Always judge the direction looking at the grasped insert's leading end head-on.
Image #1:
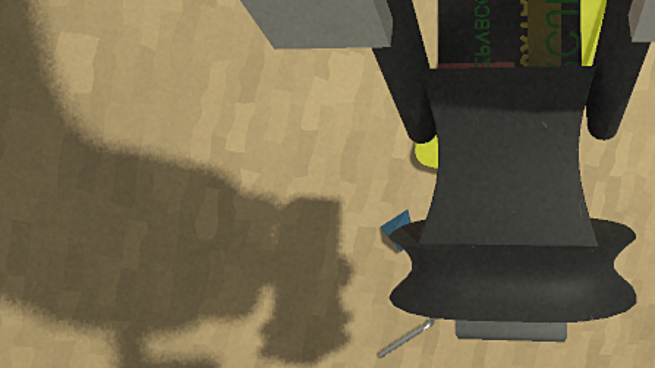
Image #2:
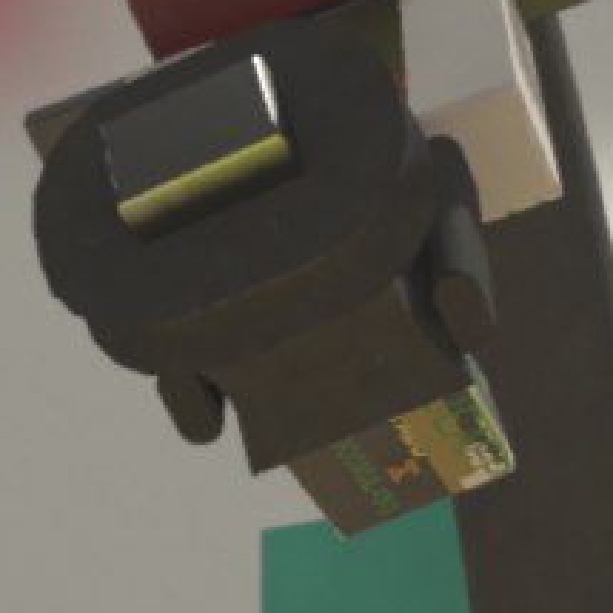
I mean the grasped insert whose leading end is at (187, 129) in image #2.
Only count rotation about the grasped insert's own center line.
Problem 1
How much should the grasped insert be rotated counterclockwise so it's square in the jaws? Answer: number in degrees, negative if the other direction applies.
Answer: -4
